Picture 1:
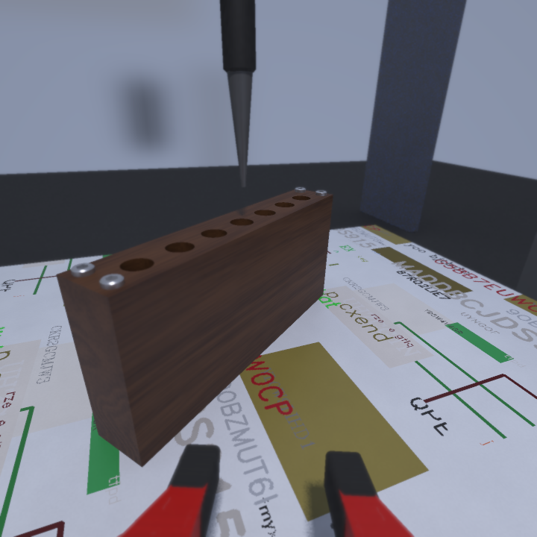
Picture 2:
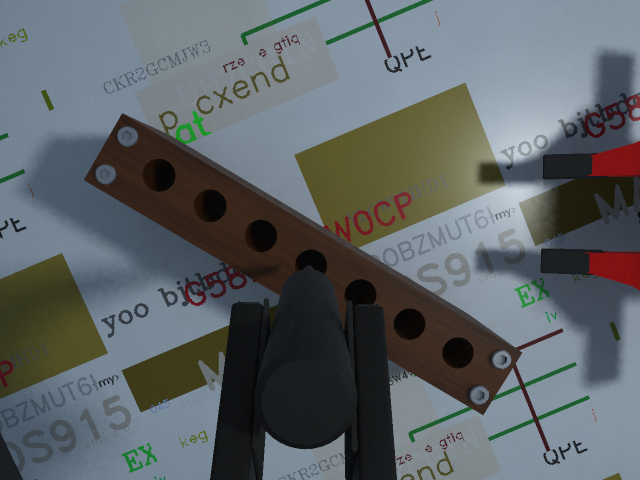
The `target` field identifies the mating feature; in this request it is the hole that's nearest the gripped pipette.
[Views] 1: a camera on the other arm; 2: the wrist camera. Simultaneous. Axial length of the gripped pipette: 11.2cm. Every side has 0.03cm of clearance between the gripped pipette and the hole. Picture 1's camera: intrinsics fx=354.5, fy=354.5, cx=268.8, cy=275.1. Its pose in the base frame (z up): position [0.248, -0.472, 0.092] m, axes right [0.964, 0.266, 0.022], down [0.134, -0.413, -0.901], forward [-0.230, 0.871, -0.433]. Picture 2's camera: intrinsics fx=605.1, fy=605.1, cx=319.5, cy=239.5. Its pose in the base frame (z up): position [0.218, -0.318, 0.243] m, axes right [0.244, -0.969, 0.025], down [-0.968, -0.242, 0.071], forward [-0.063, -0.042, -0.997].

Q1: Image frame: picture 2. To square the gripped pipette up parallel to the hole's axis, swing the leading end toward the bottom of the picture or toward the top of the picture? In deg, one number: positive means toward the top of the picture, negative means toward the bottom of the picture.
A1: -1.4
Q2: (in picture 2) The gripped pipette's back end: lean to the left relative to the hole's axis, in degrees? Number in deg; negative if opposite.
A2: +0.6
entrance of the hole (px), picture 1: (241, 222)
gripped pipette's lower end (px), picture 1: (243, 186)
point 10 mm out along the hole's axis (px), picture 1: (241, 200)
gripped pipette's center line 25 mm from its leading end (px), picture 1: (241, 124)
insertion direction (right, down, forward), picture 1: [-0.02, 0.90, 0.43]
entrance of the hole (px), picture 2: (311, 265)
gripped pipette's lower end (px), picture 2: (308, 268)
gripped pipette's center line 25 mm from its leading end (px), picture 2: (308, 282)
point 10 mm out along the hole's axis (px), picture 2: (311, 269)
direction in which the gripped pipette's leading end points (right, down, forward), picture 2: [-0.02, -0.10, 1.00]
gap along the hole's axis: 15.7 mm
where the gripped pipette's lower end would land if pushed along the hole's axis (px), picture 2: (308, 263)
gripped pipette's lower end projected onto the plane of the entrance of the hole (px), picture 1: (243, 221)
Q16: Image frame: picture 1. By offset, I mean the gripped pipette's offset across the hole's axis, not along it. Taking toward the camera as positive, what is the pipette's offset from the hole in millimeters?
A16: -0.8 mm
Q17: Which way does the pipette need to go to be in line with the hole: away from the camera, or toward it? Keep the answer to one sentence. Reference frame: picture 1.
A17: It needs to go toward the camera.
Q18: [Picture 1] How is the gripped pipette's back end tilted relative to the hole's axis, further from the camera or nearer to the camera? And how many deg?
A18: further, 0.7 degrees
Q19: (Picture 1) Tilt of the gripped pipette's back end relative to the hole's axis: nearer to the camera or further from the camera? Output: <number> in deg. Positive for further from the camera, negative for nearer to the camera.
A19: +0.7
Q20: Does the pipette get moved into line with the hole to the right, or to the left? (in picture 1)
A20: left
